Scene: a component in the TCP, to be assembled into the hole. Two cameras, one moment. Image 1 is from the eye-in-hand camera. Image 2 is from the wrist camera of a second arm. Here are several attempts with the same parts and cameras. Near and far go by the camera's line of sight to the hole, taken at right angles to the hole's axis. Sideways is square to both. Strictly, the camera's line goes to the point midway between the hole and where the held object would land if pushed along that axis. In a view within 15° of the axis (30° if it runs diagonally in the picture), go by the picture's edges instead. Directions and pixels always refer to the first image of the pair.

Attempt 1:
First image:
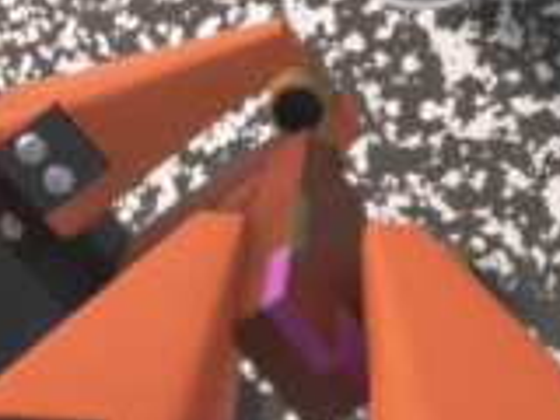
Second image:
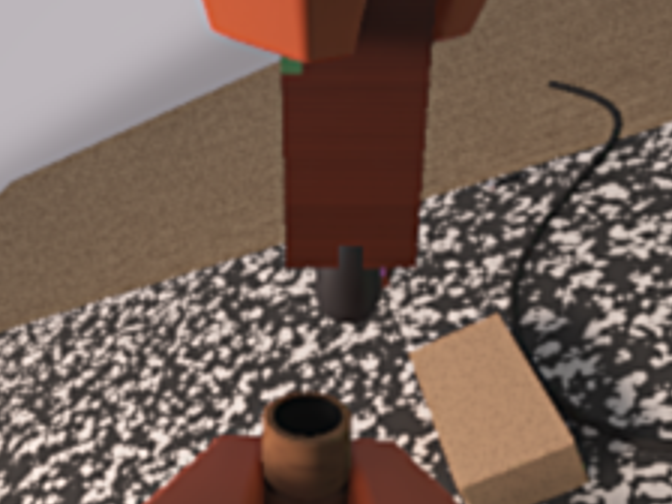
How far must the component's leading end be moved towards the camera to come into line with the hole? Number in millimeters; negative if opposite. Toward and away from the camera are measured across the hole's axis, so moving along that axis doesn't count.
3
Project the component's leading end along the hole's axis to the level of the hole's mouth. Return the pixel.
x=320, y=126
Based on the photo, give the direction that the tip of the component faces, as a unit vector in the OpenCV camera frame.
[0.10, -0.25, 0.96]
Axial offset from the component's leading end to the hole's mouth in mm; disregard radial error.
16 mm

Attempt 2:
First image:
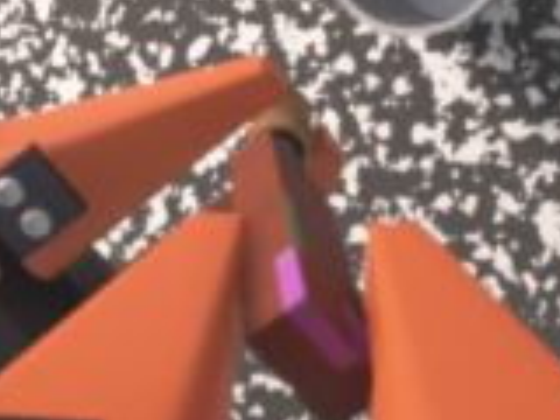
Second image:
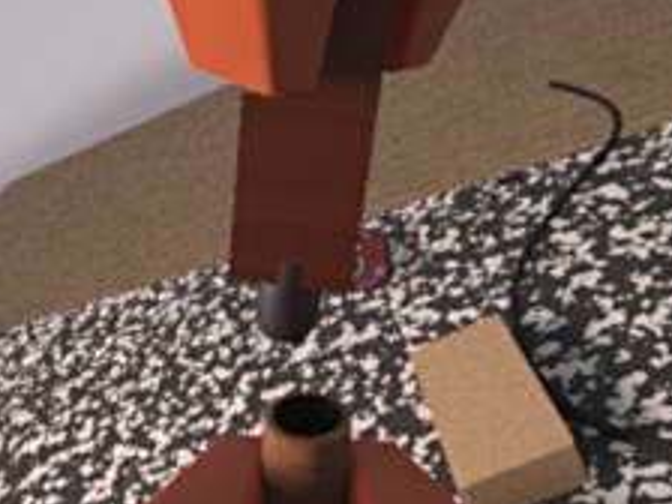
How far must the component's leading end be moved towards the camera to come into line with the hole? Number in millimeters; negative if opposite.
-4
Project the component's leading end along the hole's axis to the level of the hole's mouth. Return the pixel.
x=278, y=132
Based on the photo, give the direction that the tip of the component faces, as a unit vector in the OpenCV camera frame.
[-0.08, -0.26, 0.96]
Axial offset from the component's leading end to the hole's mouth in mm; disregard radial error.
12 mm

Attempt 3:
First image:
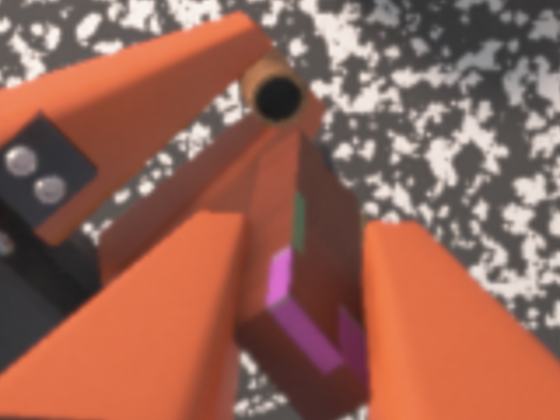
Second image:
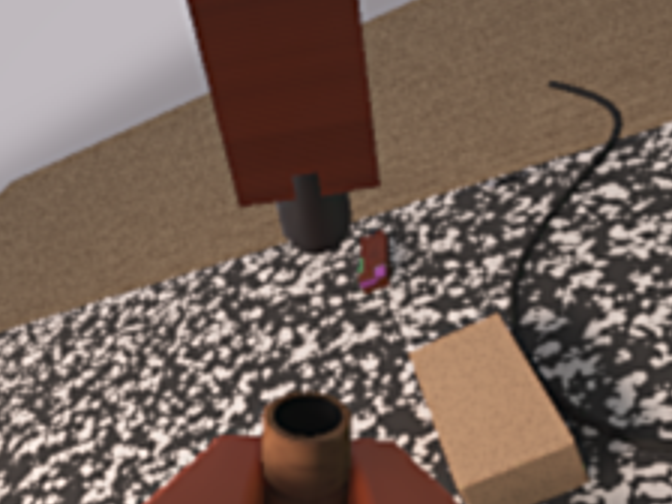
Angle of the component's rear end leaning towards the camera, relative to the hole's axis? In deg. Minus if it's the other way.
9
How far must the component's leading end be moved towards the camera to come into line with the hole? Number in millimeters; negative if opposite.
1
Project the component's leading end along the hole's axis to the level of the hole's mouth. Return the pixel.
x=278, y=105
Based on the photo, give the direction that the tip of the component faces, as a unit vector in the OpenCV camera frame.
[0.06, -0.25, 0.97]
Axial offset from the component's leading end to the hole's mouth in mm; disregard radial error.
27 mm
